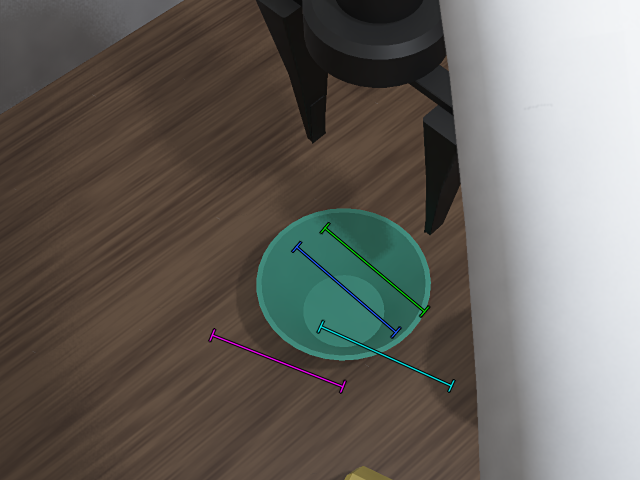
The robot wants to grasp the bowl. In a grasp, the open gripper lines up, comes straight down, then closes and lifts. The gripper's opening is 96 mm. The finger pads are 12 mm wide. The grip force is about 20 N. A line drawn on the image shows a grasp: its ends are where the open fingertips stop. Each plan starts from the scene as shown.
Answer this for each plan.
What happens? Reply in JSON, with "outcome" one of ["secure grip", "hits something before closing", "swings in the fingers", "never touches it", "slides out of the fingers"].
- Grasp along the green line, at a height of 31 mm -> {"outcome": "hits something before closing"}
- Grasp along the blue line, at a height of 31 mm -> {"outcome": "hits something before closing"}
